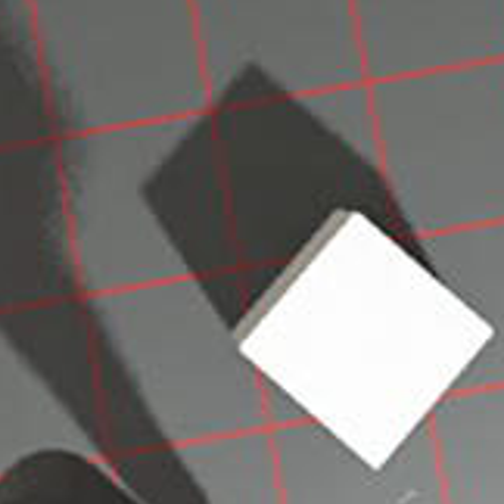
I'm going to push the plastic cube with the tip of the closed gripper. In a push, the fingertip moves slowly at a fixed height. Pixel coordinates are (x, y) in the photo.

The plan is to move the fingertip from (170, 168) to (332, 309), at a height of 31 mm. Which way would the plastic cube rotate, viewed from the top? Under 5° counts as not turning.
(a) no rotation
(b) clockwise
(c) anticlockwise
a
